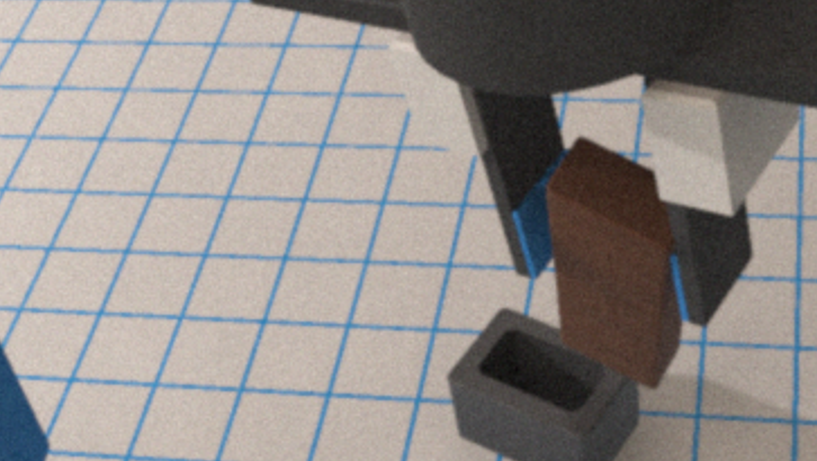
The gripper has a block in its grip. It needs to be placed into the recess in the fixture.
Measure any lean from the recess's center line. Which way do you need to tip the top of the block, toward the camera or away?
away
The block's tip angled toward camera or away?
away
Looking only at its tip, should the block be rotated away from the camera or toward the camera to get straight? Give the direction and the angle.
Toward the camera, 21°
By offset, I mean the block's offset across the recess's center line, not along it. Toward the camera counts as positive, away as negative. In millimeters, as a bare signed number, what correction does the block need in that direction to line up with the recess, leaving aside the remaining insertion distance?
-4
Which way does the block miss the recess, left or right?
right
